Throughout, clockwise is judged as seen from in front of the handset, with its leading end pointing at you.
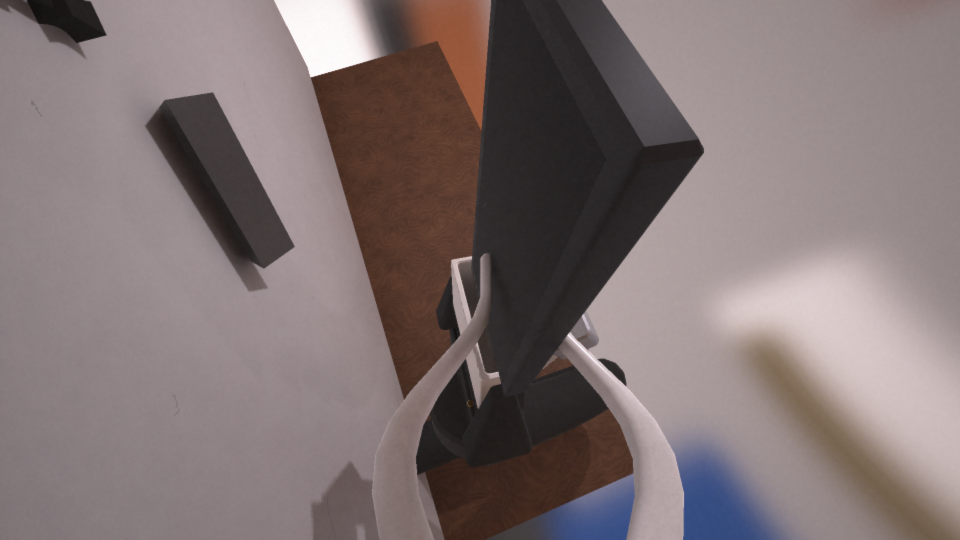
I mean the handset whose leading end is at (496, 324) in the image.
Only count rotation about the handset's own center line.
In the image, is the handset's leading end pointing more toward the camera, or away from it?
Away

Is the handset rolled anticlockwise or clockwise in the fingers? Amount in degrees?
13° clockwise

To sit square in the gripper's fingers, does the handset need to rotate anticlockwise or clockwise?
Anticlockwise
